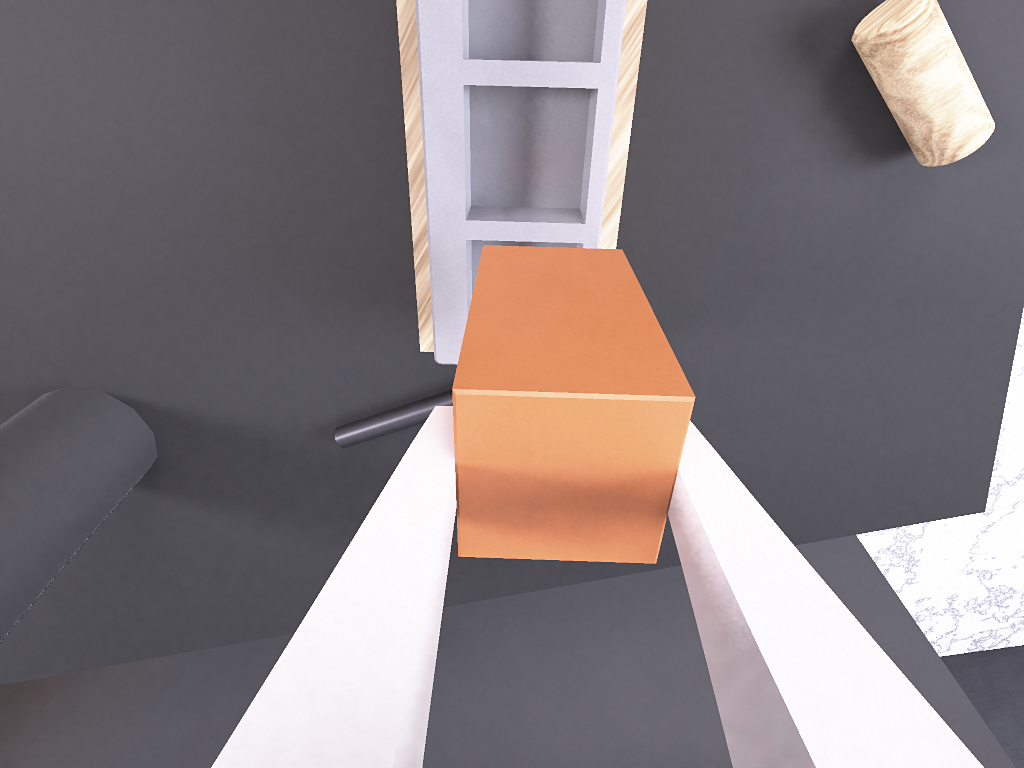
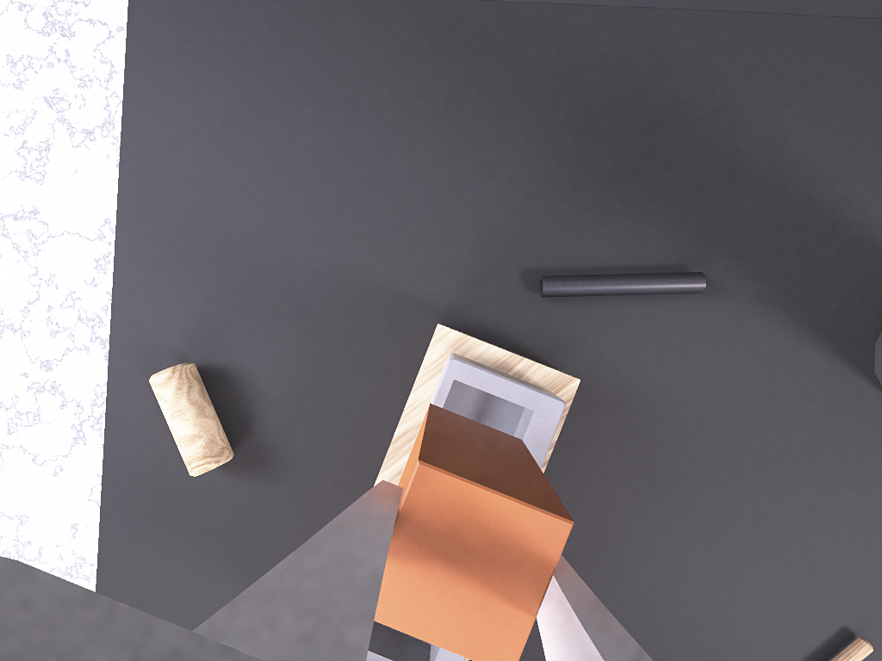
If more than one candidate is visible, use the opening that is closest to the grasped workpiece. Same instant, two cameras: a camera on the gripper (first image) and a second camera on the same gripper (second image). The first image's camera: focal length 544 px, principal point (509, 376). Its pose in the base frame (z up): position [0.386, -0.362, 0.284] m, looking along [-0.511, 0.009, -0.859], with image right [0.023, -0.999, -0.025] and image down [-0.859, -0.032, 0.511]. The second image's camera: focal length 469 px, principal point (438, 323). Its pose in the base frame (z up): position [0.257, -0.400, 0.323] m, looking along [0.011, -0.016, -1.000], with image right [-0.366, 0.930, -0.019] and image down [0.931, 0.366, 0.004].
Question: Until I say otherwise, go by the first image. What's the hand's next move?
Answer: Shift the grasped workpiece 8.9 mm left and 8.5 mm to the far side. Then guide it straight in.
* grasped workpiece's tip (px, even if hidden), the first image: (548, 310)
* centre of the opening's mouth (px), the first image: (522, 296)
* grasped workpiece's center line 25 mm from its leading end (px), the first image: (551, 345)
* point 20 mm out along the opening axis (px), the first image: (522, 317)
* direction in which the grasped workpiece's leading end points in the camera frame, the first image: [0.02, -0.51, 0.86]
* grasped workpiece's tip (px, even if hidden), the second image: (457, 466)
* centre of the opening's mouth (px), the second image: (478, 435)
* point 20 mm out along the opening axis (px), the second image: (481, 445)
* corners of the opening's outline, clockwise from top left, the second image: (453, 379), (534, 411), (502, 490), (422, 458)
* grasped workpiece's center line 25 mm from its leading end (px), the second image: (459, 487)
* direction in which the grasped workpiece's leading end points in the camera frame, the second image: [0.02, 0.00, 1.00]
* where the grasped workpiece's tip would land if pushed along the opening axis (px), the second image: (456, 446)
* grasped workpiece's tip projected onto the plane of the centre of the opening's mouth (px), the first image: (545, 274)
